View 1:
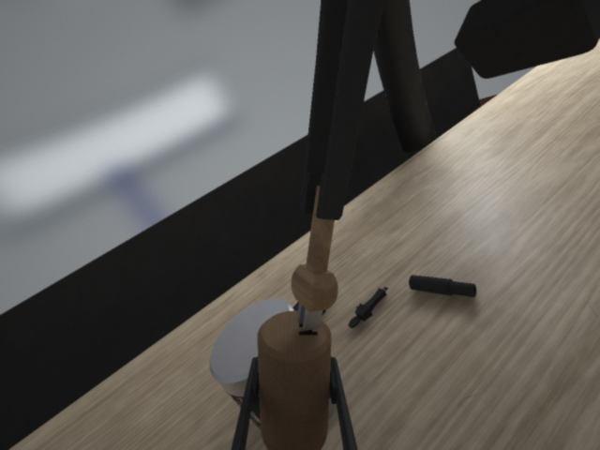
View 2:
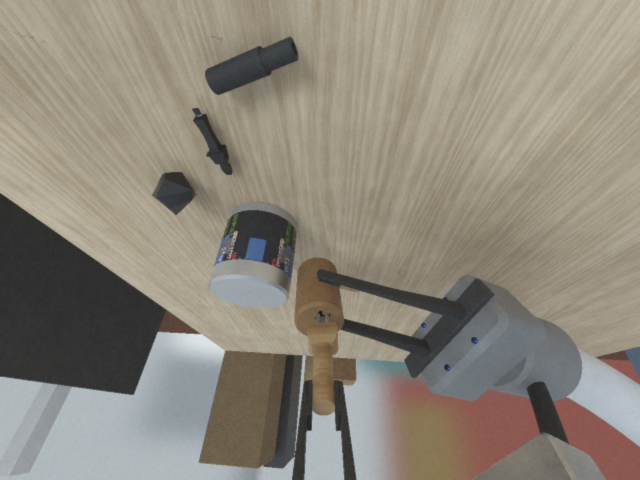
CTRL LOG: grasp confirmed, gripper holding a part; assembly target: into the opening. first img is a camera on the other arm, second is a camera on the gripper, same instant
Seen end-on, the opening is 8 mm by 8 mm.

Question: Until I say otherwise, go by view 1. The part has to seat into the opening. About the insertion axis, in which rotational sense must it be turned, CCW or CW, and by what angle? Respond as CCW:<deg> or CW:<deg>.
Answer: CW:27
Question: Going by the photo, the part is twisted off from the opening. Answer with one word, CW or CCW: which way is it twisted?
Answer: CCW
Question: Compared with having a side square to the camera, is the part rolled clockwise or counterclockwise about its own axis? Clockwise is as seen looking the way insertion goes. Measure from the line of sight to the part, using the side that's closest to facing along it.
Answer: counterclockwise
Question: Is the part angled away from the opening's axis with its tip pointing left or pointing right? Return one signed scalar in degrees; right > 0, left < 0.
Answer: -7
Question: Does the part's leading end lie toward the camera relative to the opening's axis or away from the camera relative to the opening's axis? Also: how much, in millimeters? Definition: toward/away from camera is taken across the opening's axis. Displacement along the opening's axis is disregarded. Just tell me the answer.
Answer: 0 mm
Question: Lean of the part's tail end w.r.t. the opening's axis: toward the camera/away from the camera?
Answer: away
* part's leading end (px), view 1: (308,325)
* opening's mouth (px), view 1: (308,329)
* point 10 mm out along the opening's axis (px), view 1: (308,309)
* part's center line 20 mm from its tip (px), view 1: (314,282)
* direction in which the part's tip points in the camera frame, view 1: [-0.13, 0.98, 0.14]
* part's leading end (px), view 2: (322,318)
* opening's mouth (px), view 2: (322,316)
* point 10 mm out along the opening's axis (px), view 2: (323,328)
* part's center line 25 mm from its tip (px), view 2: (322,346)
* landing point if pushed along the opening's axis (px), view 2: (322,316)
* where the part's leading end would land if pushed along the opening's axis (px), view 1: (308,329)
